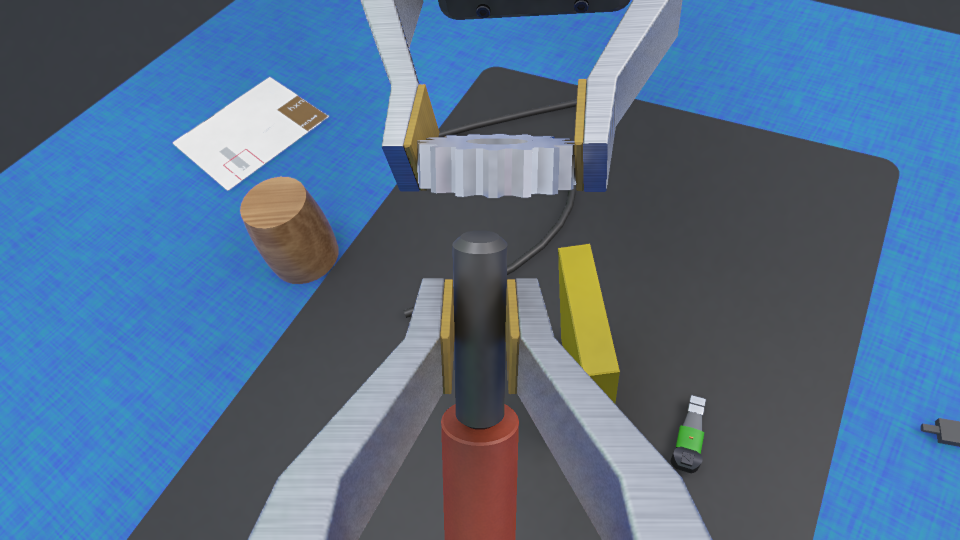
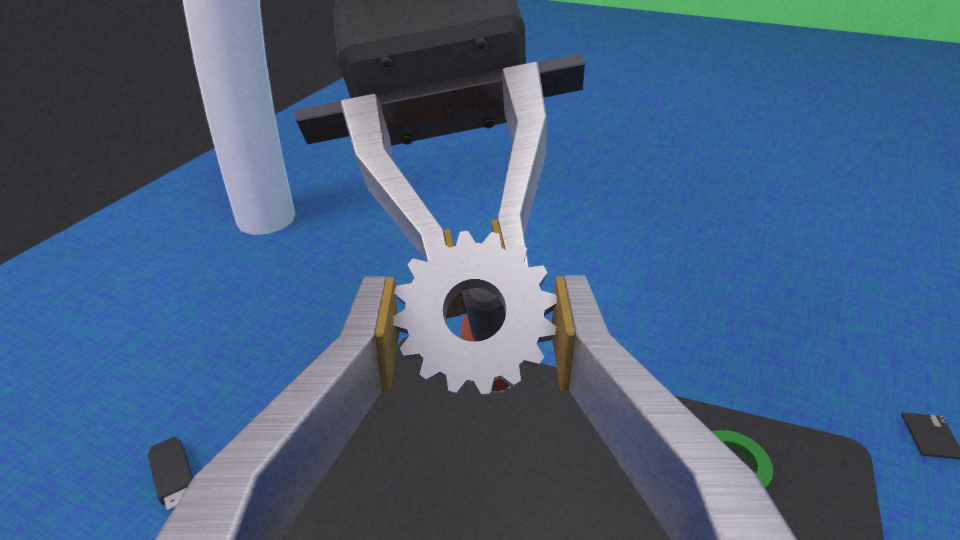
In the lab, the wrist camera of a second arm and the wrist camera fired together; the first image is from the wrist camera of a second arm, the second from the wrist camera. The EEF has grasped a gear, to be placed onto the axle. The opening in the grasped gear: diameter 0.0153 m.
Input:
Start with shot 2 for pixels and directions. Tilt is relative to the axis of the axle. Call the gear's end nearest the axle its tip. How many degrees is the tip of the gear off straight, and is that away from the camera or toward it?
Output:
5°, away from the camera

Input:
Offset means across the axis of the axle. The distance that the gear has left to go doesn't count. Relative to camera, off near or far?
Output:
Near
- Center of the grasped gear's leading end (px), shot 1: x=496, y=183
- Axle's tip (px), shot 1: x=480, y=236
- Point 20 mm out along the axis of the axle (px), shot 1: x=480, y=154
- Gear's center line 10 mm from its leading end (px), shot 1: x=496, y=143
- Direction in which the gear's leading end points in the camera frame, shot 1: [0.00, 0.95, 0.30]
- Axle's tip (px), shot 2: x=484, y=285
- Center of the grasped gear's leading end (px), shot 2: x=475, y=317
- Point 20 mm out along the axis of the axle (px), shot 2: x=481, y=261
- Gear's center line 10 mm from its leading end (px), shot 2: x=474, y=310
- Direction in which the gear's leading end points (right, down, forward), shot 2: [0.03, 0.24, 0.97]
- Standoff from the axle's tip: 10.3 mm
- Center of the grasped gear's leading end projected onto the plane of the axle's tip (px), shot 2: x=477, y=326
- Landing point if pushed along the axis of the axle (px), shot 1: x=496, y=222
